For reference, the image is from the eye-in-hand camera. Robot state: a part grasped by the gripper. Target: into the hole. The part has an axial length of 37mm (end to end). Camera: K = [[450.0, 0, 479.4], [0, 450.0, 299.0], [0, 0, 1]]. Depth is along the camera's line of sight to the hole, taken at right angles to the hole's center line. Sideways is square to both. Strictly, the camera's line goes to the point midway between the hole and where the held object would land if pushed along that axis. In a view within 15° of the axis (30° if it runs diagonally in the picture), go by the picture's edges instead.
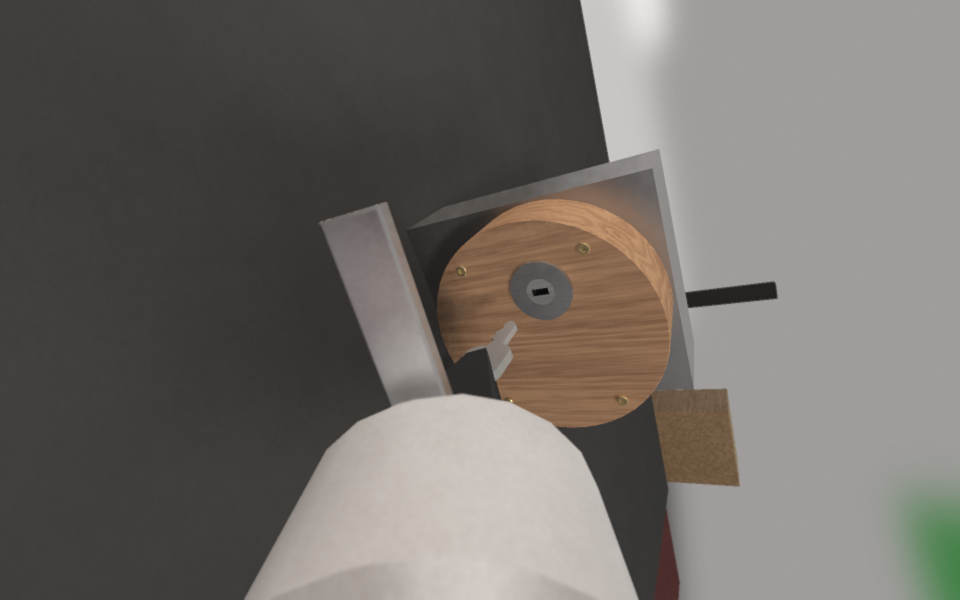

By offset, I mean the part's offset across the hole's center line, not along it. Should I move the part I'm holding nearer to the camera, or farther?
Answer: I should move it nearer.
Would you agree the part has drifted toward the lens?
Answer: No
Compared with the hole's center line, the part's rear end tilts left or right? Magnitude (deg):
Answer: 2° left
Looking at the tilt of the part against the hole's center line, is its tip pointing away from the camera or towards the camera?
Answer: towards
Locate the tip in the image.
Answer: (511, 323)
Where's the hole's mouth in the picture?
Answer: (540, 292)
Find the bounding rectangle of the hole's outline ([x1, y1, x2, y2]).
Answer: [531, 287, 549, 296]
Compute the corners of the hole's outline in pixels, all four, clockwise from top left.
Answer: (531, 289), (547, 287), (549, 294), (533, 296)
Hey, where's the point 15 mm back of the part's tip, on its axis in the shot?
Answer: (497, 343)
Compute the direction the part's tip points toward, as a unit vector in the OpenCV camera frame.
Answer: [0.43, -0.48, 0.76]
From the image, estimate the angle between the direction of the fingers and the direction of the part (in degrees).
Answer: 30
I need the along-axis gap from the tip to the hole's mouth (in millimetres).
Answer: 27.2
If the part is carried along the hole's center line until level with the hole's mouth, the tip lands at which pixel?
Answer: (531, 294)
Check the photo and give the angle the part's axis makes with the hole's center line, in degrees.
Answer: 4
